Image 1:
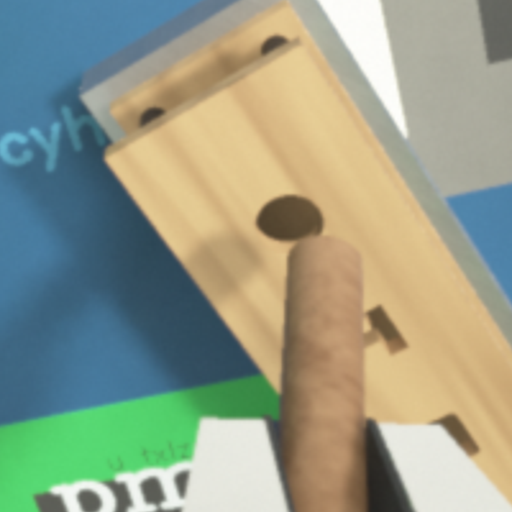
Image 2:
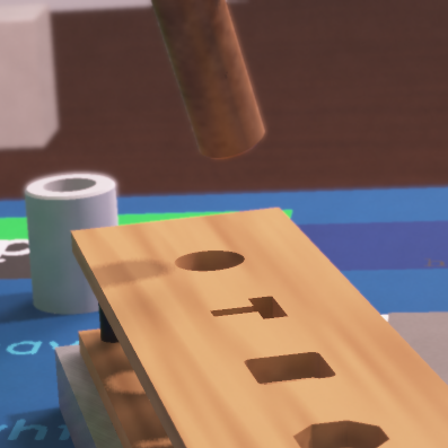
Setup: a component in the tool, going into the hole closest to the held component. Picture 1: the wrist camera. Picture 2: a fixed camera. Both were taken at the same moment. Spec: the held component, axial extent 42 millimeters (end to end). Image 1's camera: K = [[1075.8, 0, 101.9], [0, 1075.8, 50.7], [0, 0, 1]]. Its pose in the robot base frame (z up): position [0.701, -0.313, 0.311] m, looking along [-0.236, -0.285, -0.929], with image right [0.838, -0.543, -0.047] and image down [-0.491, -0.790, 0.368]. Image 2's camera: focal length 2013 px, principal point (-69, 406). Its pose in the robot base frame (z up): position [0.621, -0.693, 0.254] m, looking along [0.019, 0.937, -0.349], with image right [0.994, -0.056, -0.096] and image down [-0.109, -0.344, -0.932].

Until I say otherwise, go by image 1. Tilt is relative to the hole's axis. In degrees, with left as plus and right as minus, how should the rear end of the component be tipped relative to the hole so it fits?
-12°

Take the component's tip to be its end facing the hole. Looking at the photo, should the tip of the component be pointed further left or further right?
It should be pointed further left.

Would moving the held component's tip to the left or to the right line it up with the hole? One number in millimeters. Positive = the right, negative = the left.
-3.9

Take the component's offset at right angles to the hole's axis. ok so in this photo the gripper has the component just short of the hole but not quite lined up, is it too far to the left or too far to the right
too far to the right

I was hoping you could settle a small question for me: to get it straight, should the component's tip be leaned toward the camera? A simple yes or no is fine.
No

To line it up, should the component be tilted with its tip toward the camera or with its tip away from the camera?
Tilt it 14° with its tip away from the camera.

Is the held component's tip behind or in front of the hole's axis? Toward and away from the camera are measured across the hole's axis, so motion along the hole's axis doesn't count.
in front

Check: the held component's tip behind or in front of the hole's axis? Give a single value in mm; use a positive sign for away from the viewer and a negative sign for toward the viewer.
-4.1
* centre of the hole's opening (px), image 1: (289, 224)
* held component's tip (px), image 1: (324, 257)
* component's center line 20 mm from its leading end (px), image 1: (322, 378)
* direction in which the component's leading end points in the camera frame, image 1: [0.17, -0.61, 0.77]
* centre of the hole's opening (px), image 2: (209, 260)
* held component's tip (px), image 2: (232, 144)
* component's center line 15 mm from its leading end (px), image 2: (205, 57)
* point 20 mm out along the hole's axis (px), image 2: (203, 133)
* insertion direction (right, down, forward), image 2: [0.10, 0.93, 0.35]
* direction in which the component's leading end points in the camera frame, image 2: [0.34, 0.80, 0.50]
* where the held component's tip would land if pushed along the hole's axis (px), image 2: (237, 252)
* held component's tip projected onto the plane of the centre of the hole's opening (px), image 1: (308, 197)

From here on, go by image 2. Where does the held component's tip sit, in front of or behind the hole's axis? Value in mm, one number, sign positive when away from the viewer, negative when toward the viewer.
3.6

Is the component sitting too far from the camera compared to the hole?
Yes
